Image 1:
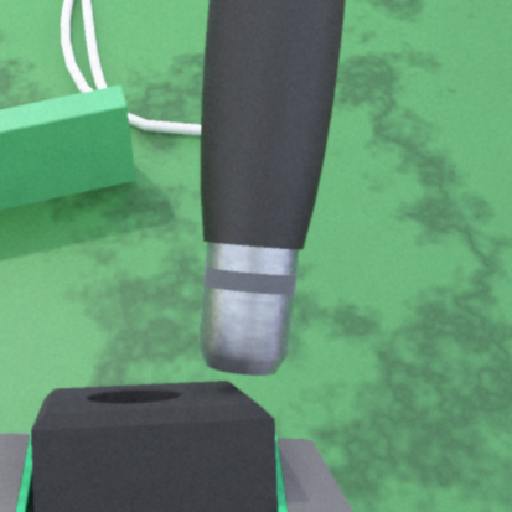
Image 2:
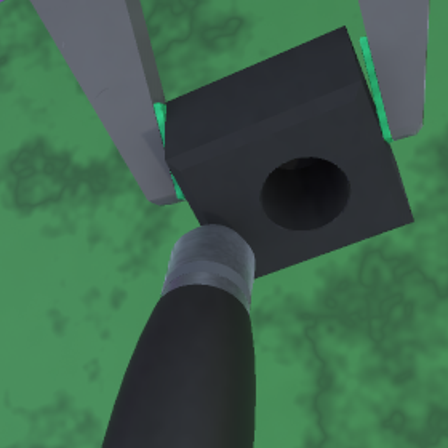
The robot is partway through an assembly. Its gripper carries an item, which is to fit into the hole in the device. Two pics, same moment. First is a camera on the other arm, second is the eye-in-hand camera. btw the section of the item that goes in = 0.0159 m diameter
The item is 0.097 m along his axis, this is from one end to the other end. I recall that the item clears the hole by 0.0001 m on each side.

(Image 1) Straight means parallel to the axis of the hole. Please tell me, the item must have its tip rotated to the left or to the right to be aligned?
To the right.
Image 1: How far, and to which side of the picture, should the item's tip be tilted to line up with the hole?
7° to the right
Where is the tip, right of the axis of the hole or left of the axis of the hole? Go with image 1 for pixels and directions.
right
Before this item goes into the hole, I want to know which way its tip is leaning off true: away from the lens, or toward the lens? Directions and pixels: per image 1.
Away from the lens
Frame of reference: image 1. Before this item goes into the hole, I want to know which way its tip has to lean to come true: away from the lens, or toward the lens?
Toward the lens
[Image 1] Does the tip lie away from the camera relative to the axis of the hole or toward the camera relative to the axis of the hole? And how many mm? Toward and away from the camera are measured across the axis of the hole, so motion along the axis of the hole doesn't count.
away, 4.2 mm
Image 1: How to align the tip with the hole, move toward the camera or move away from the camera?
toward
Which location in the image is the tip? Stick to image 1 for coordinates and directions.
(241, 368)
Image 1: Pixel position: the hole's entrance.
(134, 395)
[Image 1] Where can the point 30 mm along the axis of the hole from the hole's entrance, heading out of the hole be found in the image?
(127, 221)
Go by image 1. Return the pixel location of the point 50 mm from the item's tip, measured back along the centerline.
(268, 79)
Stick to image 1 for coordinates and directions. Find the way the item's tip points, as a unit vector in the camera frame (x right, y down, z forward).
[-0.08, 0.99, 0.10]
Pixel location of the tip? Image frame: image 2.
(214, 251)
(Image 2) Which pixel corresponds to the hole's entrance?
(305, 195)
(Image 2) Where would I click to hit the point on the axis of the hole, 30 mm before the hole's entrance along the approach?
(323, 300)
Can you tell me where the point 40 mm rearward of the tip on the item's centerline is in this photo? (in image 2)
(188, 396)
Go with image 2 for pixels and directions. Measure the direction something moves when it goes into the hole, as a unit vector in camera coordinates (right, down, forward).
[0.02, -0.68, 0.74]
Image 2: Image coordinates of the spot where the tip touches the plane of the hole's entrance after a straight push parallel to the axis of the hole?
(214, 240)
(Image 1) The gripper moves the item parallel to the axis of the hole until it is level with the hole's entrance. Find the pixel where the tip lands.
(241, 388)
